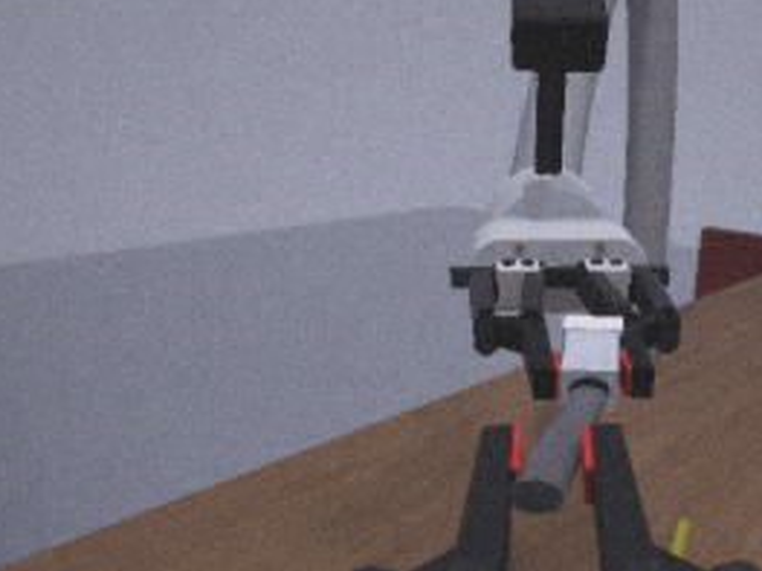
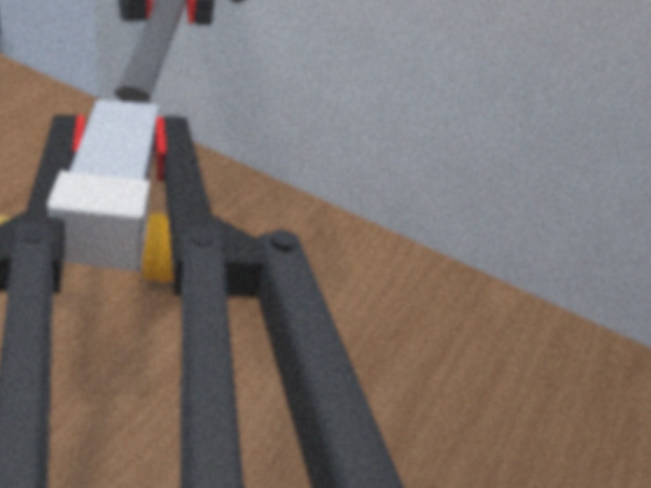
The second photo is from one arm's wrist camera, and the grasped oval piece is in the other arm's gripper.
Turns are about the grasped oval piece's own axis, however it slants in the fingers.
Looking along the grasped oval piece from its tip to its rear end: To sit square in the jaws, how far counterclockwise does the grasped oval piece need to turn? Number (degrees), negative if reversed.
-1
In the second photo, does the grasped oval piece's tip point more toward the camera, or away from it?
Toward
